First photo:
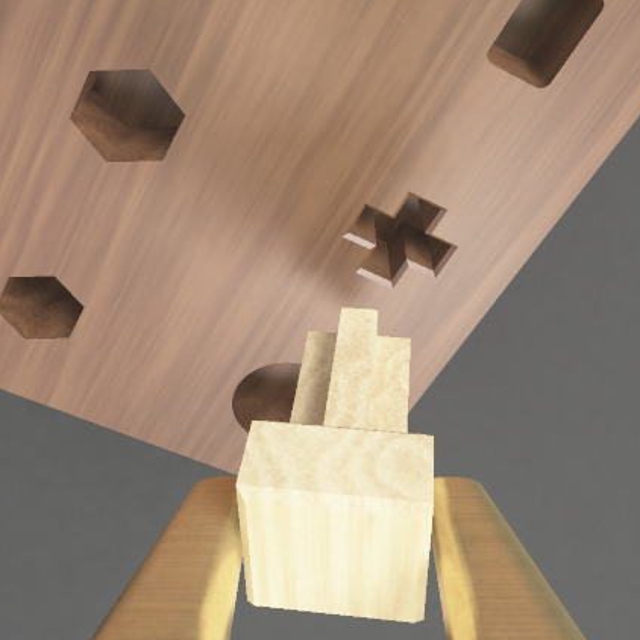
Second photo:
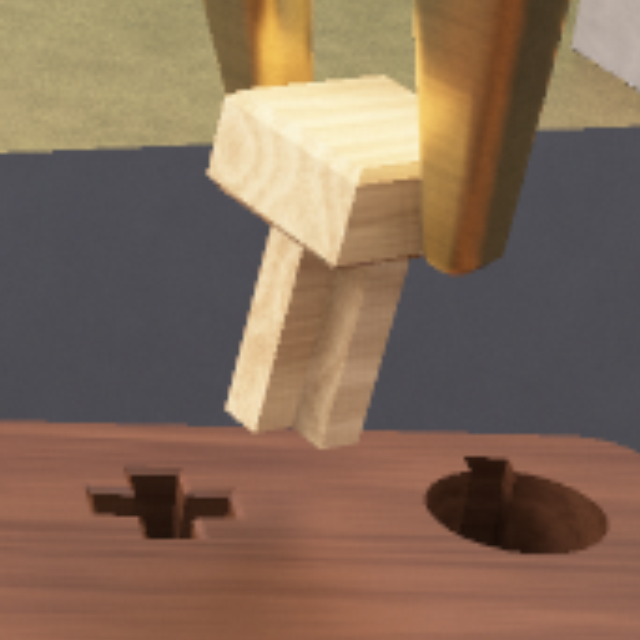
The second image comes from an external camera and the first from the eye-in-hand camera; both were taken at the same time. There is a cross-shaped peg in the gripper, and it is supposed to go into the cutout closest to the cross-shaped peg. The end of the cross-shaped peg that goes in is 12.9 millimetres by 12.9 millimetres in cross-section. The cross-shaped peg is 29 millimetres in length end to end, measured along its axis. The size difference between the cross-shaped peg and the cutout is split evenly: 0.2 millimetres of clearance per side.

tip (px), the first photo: (359,347)
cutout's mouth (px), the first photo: (400,241)
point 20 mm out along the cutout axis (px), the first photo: (413,342)
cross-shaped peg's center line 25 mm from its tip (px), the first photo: (337,524)
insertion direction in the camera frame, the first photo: [0.00, -0.45, 0.89]
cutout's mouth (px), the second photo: (164,502)
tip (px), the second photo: (295,411)
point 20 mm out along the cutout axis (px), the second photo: (187,307)
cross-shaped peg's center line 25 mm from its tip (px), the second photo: (361,164)
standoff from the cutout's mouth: 10.1 mm
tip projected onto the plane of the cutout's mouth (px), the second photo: (281,507)
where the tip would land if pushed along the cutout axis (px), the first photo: (357,298)

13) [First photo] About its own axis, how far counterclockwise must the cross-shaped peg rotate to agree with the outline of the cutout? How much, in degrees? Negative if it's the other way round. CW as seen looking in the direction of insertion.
-28.2

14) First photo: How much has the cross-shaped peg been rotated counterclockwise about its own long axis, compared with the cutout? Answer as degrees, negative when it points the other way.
+28.2

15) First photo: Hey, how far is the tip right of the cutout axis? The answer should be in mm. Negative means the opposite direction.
-6.5

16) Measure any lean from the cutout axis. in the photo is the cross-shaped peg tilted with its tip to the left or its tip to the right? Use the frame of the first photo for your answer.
right

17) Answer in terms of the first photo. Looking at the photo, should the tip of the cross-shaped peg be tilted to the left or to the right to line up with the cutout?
To the left.

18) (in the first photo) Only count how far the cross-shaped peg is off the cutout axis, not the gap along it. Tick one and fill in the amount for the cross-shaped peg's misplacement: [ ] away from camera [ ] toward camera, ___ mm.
Away from camera, 8.9 mm

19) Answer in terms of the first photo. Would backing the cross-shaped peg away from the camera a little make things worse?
Yes

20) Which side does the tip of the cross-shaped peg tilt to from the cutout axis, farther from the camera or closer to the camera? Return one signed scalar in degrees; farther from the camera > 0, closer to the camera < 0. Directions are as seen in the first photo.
-2.0

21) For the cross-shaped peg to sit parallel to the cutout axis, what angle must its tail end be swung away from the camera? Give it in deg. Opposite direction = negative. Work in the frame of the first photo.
-2.0

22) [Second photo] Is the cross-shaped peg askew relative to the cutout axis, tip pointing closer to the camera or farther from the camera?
farther
